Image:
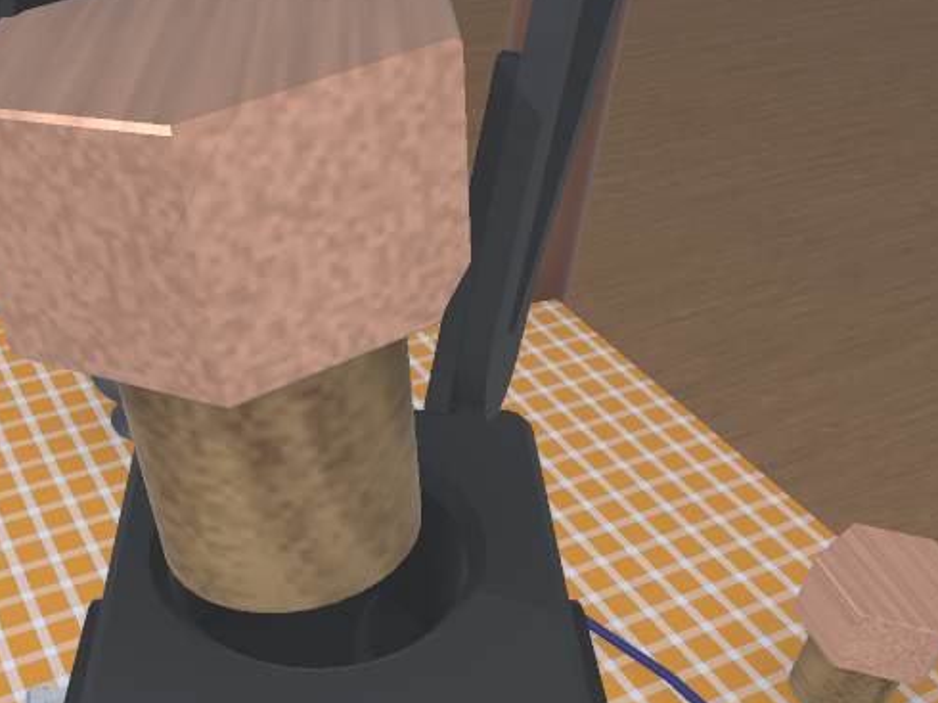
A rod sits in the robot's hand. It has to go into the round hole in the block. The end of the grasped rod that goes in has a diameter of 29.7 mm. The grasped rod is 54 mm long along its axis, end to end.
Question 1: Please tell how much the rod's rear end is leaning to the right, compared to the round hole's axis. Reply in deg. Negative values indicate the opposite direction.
-6
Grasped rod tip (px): (291, 521)
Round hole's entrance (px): (317, 541)

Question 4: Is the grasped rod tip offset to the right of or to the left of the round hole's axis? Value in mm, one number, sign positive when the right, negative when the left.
-2.9

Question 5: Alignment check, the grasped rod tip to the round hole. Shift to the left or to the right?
Right
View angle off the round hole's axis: 47 degrees
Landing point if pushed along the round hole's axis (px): (292, 534)
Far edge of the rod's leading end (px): (291, 446)

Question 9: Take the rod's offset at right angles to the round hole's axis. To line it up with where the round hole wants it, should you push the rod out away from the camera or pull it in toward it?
Pull in

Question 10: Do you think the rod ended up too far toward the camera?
No
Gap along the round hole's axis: 2.0 mm

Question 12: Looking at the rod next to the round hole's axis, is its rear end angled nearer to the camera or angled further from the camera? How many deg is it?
Further, 3 degrees
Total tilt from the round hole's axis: 7 degrees
